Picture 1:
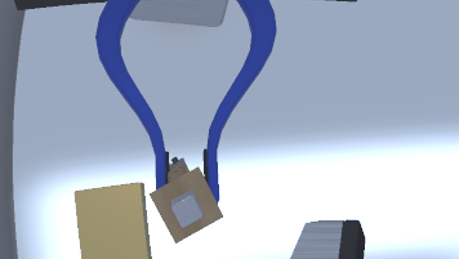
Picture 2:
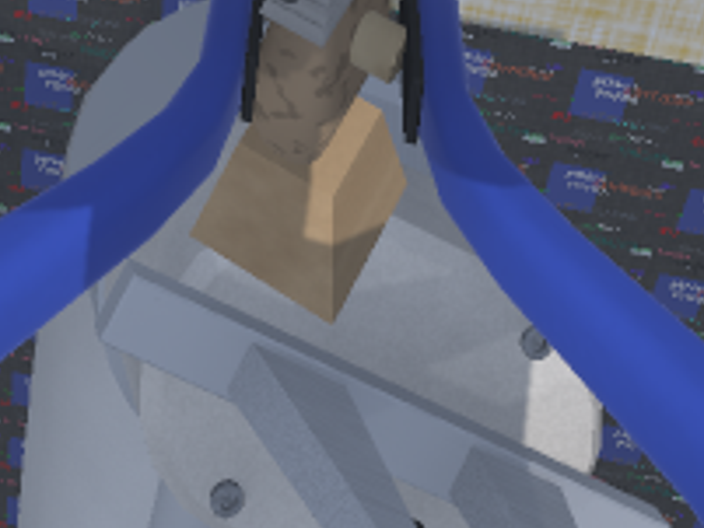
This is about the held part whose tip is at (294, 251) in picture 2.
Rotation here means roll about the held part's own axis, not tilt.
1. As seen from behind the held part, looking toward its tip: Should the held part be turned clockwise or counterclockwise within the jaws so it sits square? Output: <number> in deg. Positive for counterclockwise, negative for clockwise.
+24
